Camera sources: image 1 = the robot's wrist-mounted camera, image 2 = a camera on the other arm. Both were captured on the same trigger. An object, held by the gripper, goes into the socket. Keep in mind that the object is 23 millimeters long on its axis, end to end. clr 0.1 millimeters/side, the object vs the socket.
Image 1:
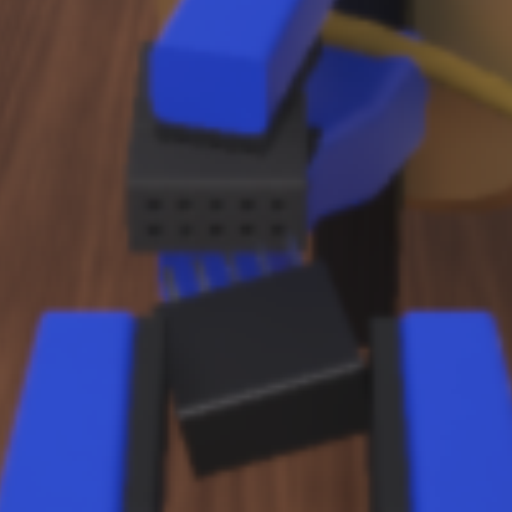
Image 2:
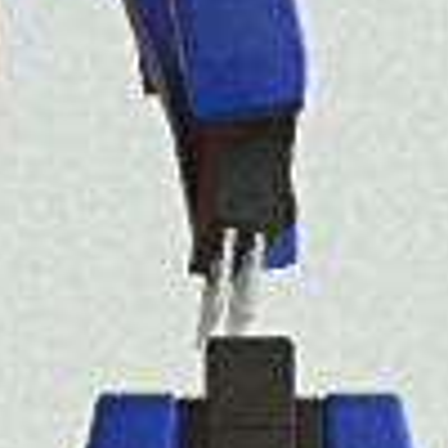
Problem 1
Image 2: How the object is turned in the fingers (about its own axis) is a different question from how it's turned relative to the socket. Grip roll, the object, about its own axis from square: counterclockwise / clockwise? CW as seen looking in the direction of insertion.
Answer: Counterclockwise

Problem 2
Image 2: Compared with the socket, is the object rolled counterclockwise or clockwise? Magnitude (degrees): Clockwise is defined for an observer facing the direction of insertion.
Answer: Counterclockwise, 12°

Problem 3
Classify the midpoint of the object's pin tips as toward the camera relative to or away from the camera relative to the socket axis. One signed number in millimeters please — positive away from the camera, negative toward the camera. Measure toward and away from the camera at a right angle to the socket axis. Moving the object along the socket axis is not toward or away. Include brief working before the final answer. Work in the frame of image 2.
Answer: Image 2: tip at [223, 334], socket at [249, 377]
Image 1: tip at [231, 267], socket at [216, 220]
Let g be the gap along the axis, d the offset away from image 2's camera, and s the offset to the right in image 2
s ≈ -2.2 mm
In image 2 it looks 3.7 mm out along the axis: 0.88 g - 0.47 d = 3.7
In image 1 it looks 1.3 mm across the axis (right is positive): -1.0 d - 0.06 s = 1.3
Solving: g = 3.6 mm, d = -1.2 mm
Final answer: -1.2

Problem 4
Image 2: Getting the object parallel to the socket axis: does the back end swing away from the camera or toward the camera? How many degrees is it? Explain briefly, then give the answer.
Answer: Tip at [223, 334]
20 mm back along its center line: [250, 124]
If it were straight, that would be at [225, 143]
The difference has a component of 22.0 px toward the camera
At about 6.68 px/mm, that's 22.0 / 6.68 = 3.3 mm
Its back end leans asin(3.3 / 20) = 9° that way, so its tip points away from the camera
Final answer: Away, 9°

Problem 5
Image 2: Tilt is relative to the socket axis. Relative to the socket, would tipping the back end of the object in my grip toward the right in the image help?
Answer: No

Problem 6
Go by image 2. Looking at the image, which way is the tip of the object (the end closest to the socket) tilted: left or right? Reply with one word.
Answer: left

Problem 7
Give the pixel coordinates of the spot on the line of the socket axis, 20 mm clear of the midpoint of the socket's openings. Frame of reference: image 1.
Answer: [210, 372]

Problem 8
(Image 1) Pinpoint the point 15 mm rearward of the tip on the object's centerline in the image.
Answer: [260, 363]

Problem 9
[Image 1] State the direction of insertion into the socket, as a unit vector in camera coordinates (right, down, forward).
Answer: [0.02, -0.63, 0.78]

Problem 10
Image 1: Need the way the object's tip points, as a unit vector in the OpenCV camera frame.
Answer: [-0.15, -0.53, 0.84]

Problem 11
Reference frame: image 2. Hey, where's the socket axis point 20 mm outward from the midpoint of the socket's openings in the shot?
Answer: [249, 183]

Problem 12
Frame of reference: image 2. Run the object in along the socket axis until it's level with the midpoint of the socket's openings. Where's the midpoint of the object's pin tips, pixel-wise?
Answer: [223, 370]

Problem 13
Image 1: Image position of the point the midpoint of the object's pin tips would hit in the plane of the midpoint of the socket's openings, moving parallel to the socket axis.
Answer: [231, 242]
